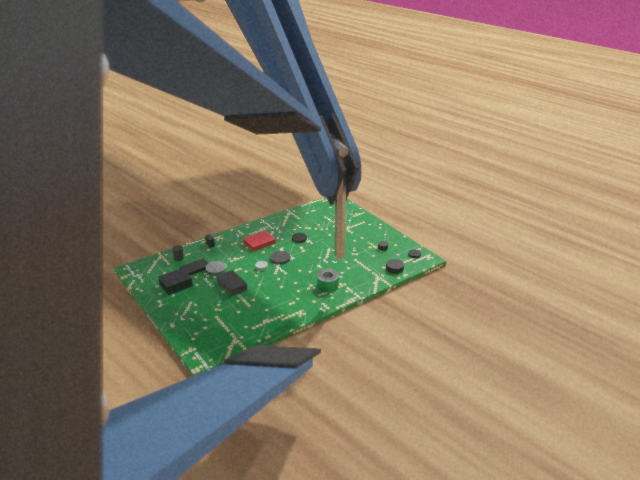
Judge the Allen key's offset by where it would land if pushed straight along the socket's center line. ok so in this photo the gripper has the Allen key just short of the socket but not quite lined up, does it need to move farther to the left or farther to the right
farther to the left
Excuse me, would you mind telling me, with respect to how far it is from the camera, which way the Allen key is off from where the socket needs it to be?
Too near the camera
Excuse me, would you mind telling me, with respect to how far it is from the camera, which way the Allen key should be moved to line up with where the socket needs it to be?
Farther from the camera
